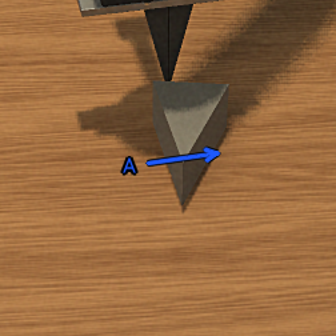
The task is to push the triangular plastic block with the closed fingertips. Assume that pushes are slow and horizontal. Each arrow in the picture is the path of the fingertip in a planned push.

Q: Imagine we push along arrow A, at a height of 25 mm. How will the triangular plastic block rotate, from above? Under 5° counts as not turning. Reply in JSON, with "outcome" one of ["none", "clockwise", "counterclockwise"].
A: {"outcome": "counterclockwise"}
